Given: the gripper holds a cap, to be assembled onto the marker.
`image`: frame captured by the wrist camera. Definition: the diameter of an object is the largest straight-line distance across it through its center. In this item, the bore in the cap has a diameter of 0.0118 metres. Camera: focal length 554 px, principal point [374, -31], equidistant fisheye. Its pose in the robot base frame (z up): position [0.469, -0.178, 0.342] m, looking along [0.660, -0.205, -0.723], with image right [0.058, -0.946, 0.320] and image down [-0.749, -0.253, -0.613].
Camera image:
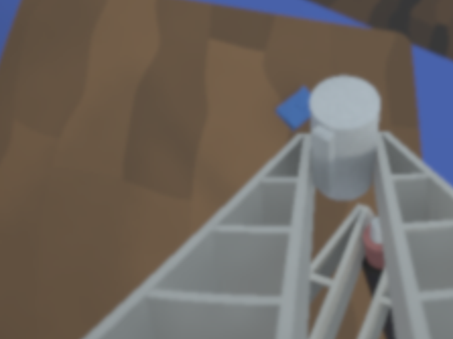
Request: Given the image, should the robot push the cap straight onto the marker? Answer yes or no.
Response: No. Swing the cap's tail end 9 deg left, pivoting on its leading end. Shift the cap 5.6 mm right and 2.8 mm closer to the camera. Then push it straight on.

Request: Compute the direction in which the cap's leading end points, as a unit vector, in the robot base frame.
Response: [-0.22, -0.27, -0.94]

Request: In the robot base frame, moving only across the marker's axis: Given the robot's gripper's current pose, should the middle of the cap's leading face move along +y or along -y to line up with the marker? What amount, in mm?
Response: -y, 5.5 mm

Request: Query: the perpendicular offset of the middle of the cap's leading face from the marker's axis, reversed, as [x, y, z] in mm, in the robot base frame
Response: [-1.0, -5.5, 2.8]

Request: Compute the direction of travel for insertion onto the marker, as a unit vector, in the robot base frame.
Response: [-0.21, -0.42, -0.88]

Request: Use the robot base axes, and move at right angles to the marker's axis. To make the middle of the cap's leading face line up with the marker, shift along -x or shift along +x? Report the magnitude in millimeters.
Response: -x, 1.0 mm

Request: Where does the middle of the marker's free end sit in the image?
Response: [377, 222]

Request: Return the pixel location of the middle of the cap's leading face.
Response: [343, 176]

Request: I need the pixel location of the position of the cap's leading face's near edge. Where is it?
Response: [348, 200]

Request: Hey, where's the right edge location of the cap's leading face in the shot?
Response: [372, 171]

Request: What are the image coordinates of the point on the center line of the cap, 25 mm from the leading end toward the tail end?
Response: [344, 111]

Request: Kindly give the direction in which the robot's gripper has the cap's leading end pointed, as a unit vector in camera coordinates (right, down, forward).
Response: [-0.06, 0.81, 0.58]

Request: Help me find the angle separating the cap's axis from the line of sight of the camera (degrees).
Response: 33 deg

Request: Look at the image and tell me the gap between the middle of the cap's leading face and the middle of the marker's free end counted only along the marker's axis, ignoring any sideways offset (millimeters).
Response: 22.3 mm

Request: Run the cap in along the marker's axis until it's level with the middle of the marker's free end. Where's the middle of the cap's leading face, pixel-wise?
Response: [355, 218]

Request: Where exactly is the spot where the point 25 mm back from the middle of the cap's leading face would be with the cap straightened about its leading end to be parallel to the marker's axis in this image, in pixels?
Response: [326, 111]

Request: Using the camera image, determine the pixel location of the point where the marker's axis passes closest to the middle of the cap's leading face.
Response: [368, 179]
